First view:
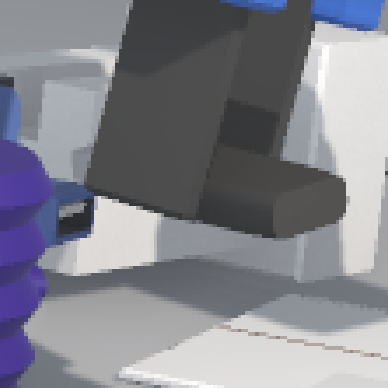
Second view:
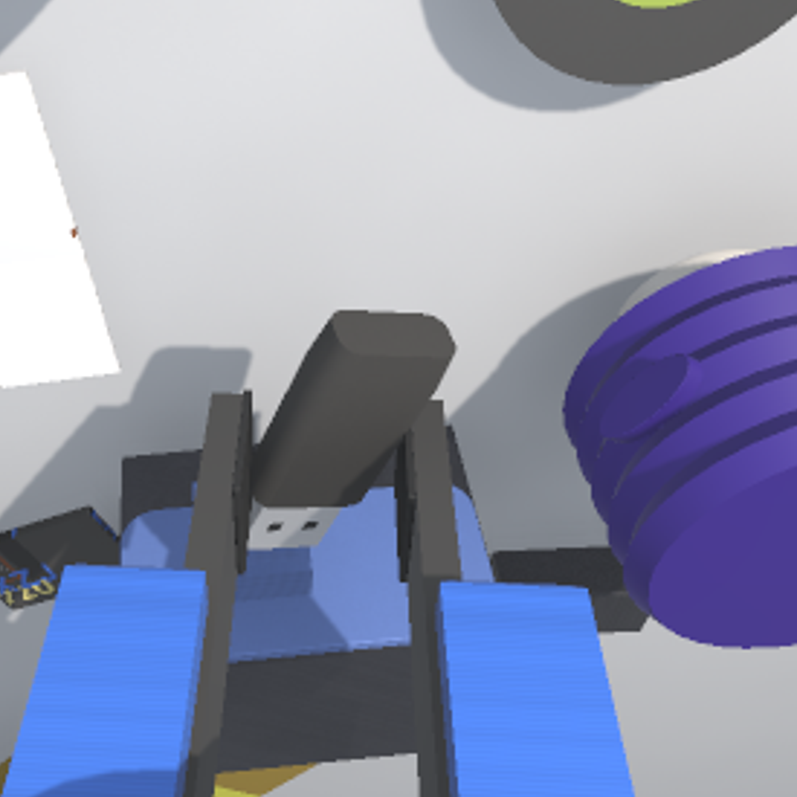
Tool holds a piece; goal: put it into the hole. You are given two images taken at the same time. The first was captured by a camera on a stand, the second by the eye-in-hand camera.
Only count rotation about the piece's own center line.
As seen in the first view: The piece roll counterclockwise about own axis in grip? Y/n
Yes
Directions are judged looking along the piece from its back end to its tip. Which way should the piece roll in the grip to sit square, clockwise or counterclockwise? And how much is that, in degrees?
Clockwise, 18.7°
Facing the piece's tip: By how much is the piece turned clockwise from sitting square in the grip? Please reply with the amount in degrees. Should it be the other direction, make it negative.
18.7
